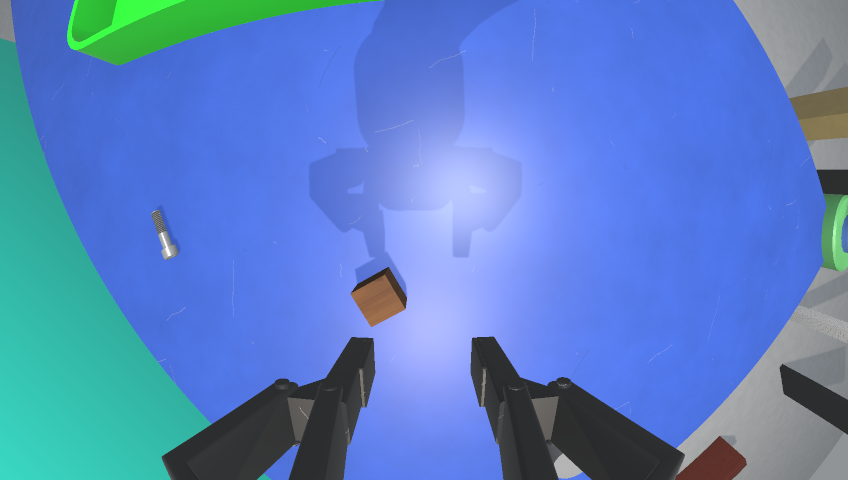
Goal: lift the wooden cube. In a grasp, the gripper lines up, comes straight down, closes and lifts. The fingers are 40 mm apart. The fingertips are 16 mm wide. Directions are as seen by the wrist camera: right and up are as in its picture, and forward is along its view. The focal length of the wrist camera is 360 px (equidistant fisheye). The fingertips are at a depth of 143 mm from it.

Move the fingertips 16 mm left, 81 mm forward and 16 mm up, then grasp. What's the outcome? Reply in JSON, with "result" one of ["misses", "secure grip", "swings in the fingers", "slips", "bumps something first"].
{"result": "bumps something first"}
